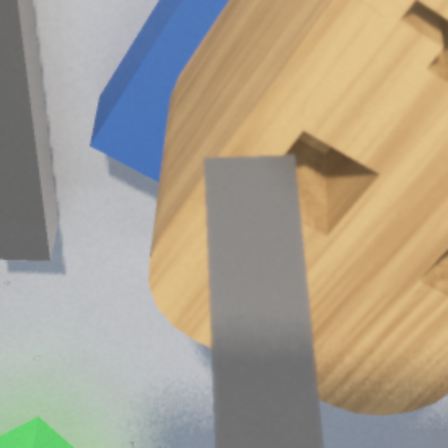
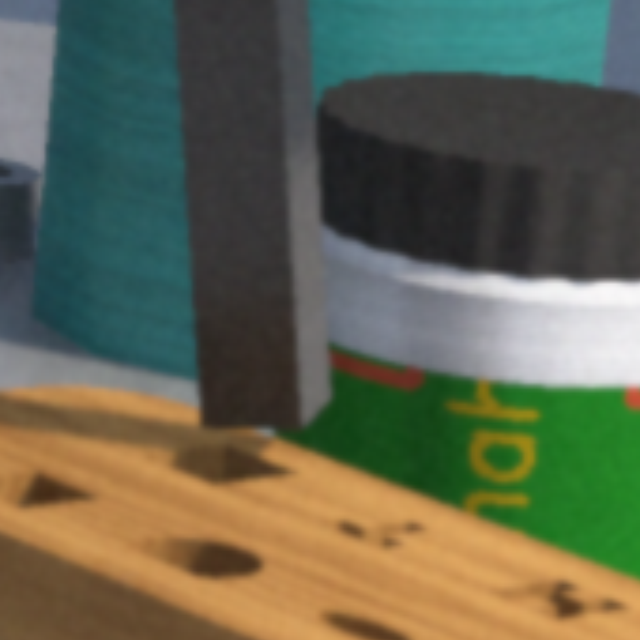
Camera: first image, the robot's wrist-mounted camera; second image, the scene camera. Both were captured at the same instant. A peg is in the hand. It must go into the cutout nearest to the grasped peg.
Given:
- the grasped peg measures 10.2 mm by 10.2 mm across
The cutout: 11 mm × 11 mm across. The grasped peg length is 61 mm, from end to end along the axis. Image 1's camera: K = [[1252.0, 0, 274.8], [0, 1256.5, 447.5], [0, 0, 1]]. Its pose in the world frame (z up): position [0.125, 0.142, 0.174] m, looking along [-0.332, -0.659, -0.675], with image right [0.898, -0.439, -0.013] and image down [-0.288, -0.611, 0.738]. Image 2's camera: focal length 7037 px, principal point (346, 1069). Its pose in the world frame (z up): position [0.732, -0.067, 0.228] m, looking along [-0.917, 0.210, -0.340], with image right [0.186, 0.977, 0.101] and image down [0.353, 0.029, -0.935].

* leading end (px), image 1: (249, 188)
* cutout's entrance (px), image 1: (315, 185)
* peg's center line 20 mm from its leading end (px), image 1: (258, 320)
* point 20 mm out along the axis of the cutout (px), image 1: (317, 296)
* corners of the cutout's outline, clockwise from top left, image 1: (303, 130), (380, 174), (327, 236), (252, 196)
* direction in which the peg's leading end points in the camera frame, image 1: [-0.06, -0.82, 0.56]
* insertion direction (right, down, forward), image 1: [0.01, -0.74, 0.68]
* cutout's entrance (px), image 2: (220, 464)
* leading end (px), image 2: (266, 414)
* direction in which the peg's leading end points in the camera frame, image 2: [0.05, 0.93, 0.37]
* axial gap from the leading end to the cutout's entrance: 0.35 cm
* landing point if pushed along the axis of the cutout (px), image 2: (262, 449)
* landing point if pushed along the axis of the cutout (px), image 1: (250, 170)
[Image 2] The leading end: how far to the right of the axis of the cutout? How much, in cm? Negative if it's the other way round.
0.40
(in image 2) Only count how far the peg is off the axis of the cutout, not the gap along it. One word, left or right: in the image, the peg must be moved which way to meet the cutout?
left
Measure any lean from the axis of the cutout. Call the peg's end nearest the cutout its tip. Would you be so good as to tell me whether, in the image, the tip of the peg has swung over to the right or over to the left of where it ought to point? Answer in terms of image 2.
It has swung 9° over to the right.
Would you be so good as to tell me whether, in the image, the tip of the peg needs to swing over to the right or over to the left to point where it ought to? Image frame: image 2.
It needs to swing 9° over to the left.
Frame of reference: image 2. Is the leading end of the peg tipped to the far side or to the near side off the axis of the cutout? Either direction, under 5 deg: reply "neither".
neither
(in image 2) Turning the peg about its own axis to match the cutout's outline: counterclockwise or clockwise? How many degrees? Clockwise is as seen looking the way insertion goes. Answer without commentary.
33 deg clockwise
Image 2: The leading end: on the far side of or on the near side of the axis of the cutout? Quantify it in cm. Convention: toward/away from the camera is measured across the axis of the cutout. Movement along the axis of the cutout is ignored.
0.70 cm to the far side
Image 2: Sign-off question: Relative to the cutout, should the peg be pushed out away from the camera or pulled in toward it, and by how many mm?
In toward the camera, 7.0 mm
